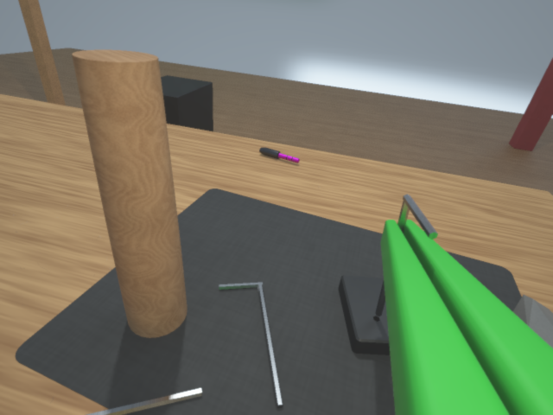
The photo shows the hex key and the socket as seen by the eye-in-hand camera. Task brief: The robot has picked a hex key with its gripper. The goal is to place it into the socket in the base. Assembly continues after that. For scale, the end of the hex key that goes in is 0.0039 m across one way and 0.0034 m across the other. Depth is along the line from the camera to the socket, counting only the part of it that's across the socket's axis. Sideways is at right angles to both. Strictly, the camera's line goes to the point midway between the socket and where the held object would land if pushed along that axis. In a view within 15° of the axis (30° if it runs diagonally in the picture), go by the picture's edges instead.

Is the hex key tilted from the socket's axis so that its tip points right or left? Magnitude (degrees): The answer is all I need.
Right, 5°
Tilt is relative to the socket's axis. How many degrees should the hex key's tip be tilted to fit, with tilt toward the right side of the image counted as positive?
-5°
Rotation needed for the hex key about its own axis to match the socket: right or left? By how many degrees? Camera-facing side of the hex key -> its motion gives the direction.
Can't tell exactly from this view: probably between 29° left and 22° right. I'd look again from closer, or from another side.
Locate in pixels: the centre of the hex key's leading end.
[378, 314]
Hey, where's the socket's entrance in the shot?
[376, 318]
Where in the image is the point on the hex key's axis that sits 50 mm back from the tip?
[394, 252]
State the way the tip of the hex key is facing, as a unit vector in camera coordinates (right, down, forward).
[0.00, 0.85, 0.53]
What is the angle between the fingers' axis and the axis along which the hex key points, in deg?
90°
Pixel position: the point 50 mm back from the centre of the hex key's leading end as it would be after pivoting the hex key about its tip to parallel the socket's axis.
[403, 252]
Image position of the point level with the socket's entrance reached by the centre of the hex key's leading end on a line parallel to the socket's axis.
[376, 318]
